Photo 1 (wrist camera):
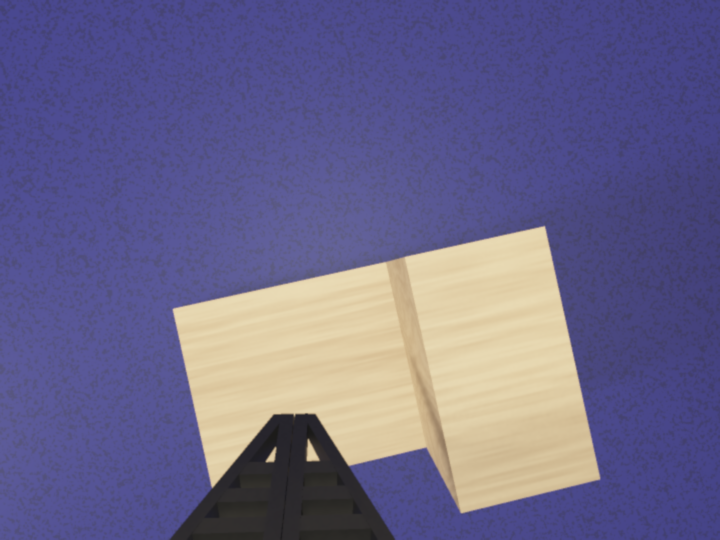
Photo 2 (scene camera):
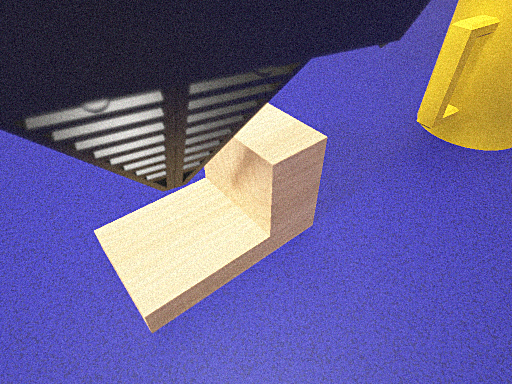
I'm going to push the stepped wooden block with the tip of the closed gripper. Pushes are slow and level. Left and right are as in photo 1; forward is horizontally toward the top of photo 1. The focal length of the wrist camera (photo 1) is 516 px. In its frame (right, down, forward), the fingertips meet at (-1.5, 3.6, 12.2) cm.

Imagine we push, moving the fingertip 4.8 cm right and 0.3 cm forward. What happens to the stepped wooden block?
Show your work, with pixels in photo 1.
The push goes from (294, 421) to (495, 407).
In photo 1, it goes mostly right.
The center of mass is at (408, 358). Projected to the push's height, it's at (424, 377).
The push's line passes below the center of mass.
Pushing right, below the center of mass, turns it counterclockwise.
Answer: It slides, and turns counterclockwise by about 20° (seen from above).

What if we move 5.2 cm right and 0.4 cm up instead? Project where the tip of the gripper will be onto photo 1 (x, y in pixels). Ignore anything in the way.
(515, 422)

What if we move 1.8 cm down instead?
(300, 402)
